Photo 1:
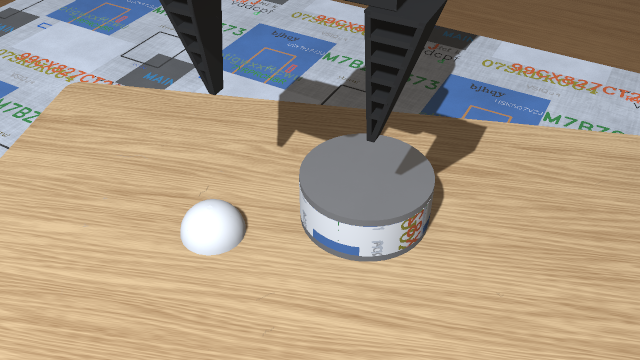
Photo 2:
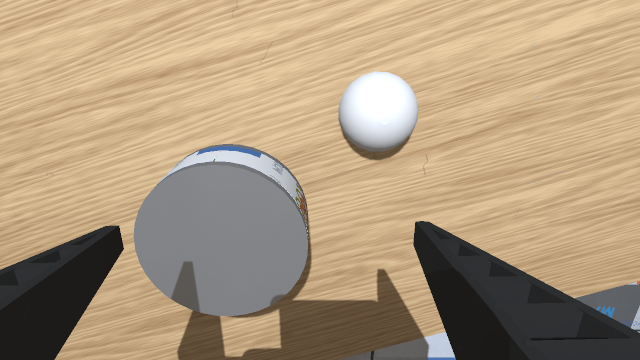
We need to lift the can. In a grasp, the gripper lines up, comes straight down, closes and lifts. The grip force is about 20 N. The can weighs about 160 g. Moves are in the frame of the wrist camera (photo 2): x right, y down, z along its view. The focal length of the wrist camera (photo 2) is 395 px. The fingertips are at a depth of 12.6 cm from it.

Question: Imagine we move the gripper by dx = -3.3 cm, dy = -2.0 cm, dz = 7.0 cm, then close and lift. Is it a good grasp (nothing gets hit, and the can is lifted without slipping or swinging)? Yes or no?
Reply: No
